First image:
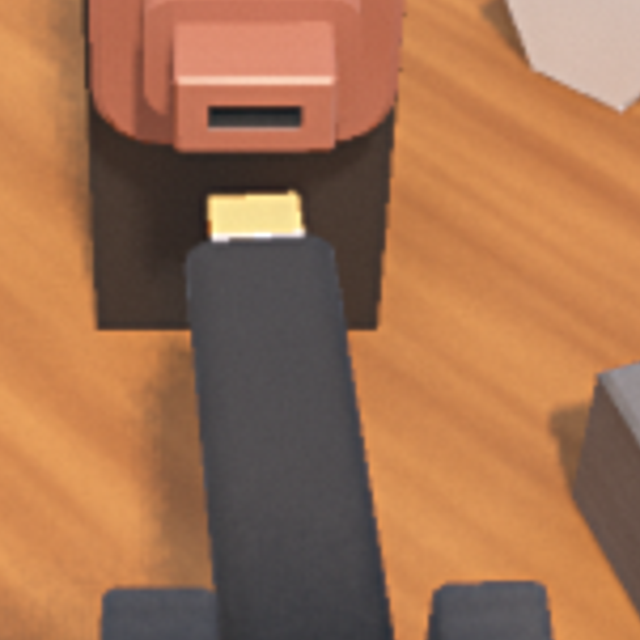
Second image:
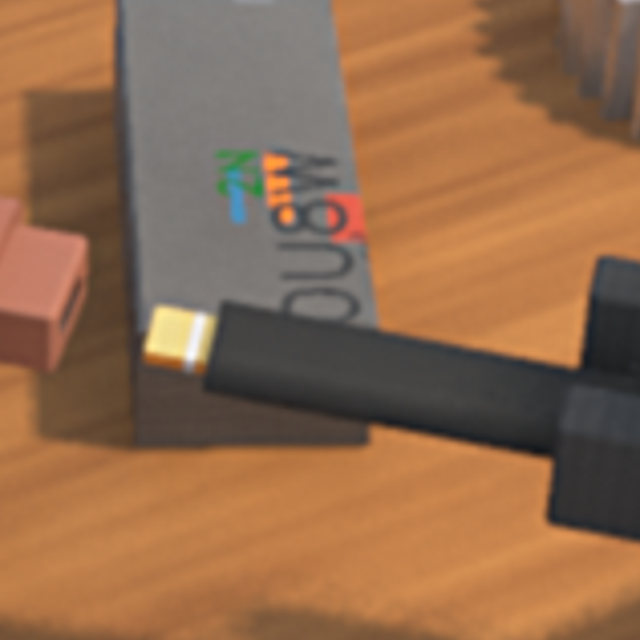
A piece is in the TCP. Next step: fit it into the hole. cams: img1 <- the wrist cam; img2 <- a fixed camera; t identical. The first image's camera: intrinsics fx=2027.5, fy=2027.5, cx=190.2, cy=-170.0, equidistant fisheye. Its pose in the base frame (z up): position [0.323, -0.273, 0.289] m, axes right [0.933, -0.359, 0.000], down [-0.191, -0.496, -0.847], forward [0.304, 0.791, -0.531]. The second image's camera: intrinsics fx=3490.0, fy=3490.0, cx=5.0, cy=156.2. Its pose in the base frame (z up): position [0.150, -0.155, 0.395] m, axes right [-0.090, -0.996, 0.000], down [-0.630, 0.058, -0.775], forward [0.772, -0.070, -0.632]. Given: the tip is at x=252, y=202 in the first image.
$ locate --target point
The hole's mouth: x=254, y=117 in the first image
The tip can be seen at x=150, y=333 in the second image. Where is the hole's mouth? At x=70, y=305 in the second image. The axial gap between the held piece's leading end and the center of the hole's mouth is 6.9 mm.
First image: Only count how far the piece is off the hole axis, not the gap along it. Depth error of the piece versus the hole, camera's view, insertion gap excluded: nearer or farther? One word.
farther
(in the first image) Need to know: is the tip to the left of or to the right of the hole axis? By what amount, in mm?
0 mm
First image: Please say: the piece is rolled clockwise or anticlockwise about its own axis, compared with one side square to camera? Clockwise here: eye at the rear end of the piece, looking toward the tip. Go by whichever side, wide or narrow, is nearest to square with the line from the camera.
clockwise
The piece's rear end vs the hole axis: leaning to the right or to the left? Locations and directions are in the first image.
right
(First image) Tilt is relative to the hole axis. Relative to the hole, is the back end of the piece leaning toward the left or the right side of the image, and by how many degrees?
Toward the right side, 4 degrees
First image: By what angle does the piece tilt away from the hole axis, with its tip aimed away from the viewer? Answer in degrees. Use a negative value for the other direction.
-4
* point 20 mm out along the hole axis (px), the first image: x=263, y=338
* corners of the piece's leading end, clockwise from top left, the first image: x=208, y=197, x=297, y=193, x=296, y=206, x=208, y=210
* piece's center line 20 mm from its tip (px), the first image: x=284, y=455
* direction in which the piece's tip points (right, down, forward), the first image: [-0.07, -0.59, 0.81]
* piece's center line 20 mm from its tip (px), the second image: x=391, y=380
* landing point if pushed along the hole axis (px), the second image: x=69, y=318
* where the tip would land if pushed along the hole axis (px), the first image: x=250, y=131
